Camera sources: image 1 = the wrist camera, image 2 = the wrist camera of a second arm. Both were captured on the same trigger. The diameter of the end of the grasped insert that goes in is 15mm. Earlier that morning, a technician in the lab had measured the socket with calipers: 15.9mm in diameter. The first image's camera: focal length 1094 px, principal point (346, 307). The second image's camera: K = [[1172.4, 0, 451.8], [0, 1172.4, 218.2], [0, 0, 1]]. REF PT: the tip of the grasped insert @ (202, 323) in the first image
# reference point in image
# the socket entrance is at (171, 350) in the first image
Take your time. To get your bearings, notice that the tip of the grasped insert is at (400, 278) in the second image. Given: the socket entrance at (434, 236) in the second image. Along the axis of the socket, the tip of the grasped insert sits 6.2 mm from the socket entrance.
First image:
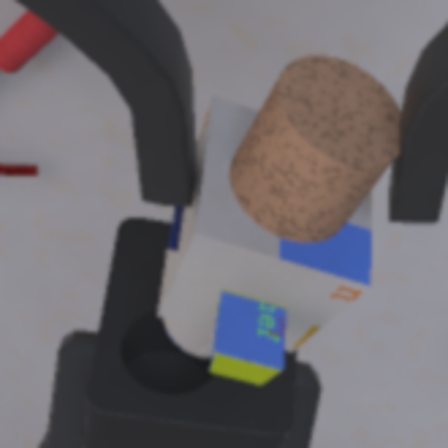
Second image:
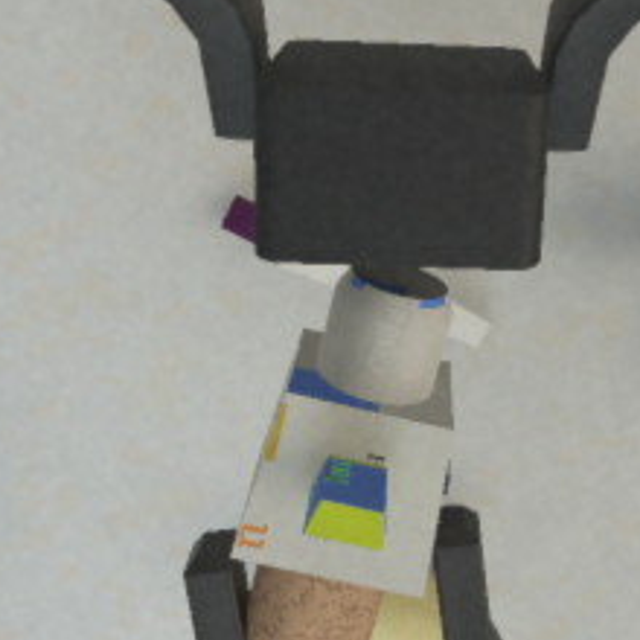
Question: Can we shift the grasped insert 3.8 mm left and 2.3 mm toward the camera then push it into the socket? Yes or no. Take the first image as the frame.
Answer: No. Tilt the grasped insert's back end 12.2° left, pivoting on its tip. Then make that move, and guide it straight in.
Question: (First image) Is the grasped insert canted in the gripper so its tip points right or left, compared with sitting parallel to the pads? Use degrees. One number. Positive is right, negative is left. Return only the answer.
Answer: -20.8
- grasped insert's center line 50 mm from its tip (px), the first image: (338, 117)
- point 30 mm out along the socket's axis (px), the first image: (192, 238)
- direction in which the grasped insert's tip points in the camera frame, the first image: [-0.43, 0.51, 0.75]
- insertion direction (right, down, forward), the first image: [-0.23, 0.54, 0.81]
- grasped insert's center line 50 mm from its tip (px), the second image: (309, 619)
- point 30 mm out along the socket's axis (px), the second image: (425, 463)
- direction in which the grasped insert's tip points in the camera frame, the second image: [0.25, -0.93, -0.27]
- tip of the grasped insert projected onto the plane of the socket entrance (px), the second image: (401, 230)
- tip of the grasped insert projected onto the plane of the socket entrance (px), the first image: (197, 343)
